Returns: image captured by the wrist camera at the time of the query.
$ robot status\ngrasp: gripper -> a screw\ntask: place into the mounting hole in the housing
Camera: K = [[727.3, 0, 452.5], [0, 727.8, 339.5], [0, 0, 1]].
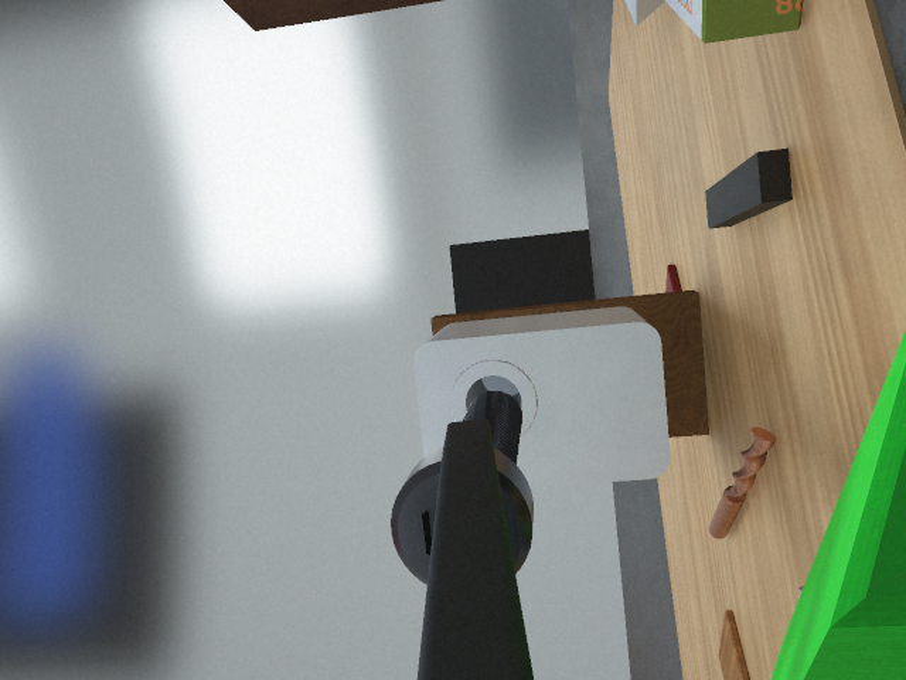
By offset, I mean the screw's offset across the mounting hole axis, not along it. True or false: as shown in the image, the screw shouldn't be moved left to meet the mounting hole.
False

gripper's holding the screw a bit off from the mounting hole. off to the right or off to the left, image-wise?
to the right
